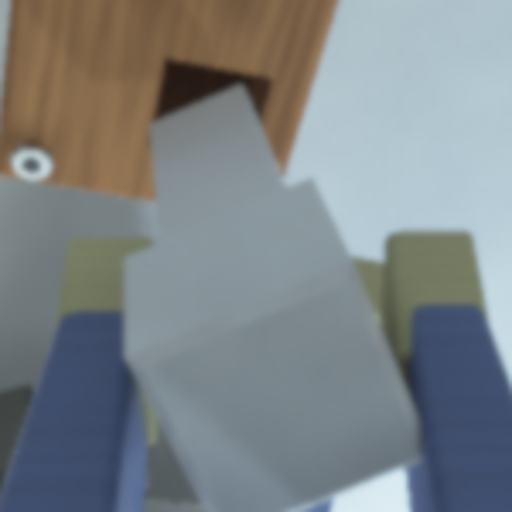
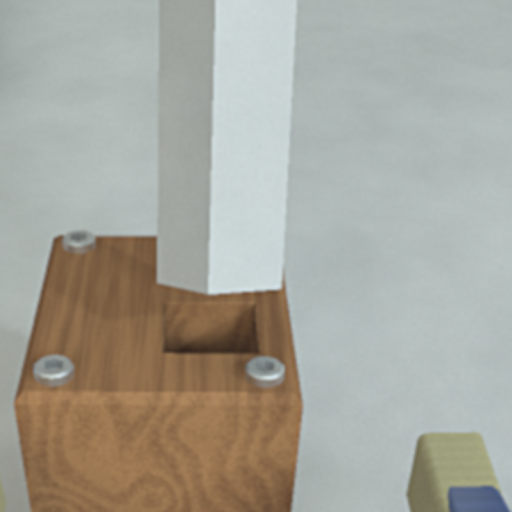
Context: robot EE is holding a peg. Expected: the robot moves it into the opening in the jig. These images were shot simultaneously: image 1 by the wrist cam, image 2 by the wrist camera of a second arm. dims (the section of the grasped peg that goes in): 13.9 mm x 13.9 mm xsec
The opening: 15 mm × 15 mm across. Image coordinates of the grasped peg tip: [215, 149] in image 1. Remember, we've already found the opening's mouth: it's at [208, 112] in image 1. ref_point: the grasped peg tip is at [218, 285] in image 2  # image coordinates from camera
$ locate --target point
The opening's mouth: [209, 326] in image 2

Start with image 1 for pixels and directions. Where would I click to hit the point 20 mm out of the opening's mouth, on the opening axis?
[205, 203]
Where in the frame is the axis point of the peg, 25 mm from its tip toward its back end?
[231, 206]
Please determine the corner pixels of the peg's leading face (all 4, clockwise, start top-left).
[149, 124], [242, 83], [280, 173], [190, 212]
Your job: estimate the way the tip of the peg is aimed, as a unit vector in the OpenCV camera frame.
[-0.12, -0.39, 0.91]
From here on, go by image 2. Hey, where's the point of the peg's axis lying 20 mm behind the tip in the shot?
[222, 148]
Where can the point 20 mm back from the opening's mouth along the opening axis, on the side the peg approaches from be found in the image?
[212, 209]
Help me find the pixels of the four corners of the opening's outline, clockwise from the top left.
[164, 302], [253, 302], [258, 353], [162, 352]
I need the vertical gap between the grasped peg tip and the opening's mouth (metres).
0.0076
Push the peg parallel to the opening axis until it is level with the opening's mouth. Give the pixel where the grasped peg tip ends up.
[217, 327]
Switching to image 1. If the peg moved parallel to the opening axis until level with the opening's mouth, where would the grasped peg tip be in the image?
[216, 115]
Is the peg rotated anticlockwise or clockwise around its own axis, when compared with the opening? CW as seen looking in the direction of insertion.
Anticlockwise
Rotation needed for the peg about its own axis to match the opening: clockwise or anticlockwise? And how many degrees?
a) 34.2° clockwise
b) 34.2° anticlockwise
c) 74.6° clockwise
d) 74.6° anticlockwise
a
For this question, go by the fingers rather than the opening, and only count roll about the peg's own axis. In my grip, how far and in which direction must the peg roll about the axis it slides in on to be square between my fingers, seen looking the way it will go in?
21.3° clockwise
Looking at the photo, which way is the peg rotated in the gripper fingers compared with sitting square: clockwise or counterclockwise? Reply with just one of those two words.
counterclockwise
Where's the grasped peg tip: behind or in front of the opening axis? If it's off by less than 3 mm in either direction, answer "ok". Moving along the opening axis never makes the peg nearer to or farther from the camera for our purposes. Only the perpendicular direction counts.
ok
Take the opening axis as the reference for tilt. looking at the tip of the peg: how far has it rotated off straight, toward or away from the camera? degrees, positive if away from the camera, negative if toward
+22.0°
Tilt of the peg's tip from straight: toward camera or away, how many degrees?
Away, 22.0°
